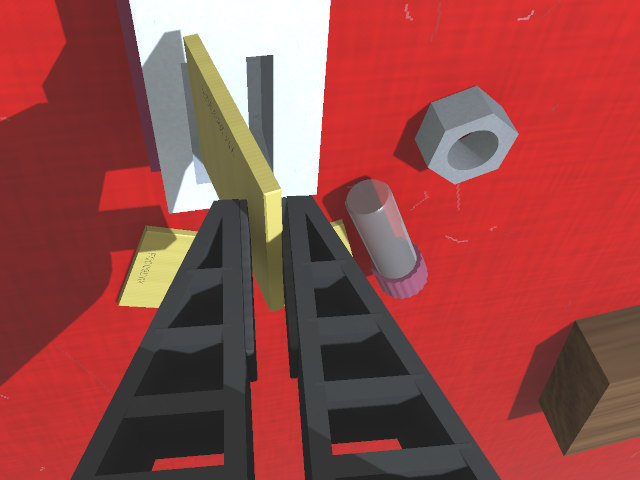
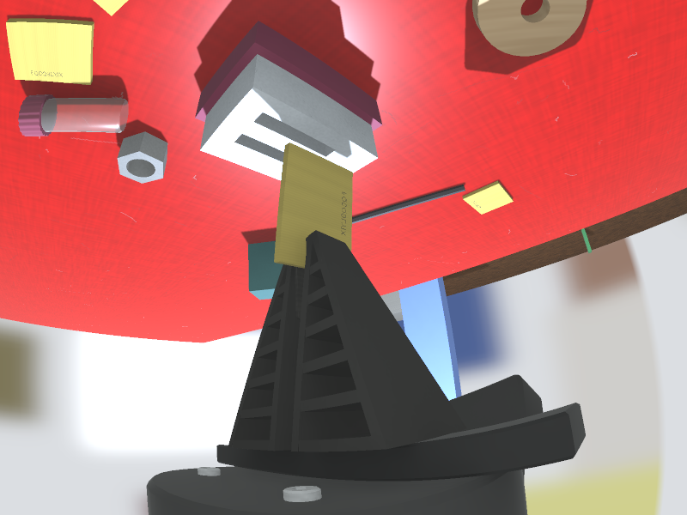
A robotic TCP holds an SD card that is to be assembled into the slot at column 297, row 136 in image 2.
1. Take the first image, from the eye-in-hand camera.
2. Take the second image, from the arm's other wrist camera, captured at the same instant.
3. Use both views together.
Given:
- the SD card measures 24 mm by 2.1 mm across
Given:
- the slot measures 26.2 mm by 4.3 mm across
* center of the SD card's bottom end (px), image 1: (199, 102)
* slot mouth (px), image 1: (202, 128)
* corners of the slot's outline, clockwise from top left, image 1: (180, 63), (209, 60), (220, 181), (196, 184)
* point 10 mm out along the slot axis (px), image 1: (209, 170)
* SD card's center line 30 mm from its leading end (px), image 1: (270, 246)
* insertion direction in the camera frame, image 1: [-0.22, -0.76, 0.61]
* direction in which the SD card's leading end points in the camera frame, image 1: [-0.40, -0.72, 0.57]
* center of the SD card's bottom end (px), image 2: (321, 158)
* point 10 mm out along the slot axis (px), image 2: (298, 164)
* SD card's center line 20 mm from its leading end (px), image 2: (317, 224)
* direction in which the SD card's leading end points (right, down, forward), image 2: [0.02, -0.98, 0.21]
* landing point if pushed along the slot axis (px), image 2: (320, 147)
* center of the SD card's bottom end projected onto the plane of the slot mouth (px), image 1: (196, 85)

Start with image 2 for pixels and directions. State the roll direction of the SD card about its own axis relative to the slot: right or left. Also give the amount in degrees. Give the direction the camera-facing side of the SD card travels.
left, 2°

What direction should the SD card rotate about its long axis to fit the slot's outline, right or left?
right

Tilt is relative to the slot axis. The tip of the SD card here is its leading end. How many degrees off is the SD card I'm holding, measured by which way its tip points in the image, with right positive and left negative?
7°

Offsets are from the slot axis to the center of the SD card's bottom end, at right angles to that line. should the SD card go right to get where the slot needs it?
no

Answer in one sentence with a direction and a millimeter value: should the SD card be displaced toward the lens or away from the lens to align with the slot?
It should be displaced 6 mm toward the lens.

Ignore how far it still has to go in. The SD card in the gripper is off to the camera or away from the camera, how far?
Away from the camera, 6 mm.

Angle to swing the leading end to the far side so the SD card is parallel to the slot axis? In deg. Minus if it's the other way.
8

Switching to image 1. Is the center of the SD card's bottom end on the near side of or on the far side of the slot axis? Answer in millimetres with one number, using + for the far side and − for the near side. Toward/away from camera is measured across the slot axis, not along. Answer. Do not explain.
-9

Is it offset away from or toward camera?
Toward
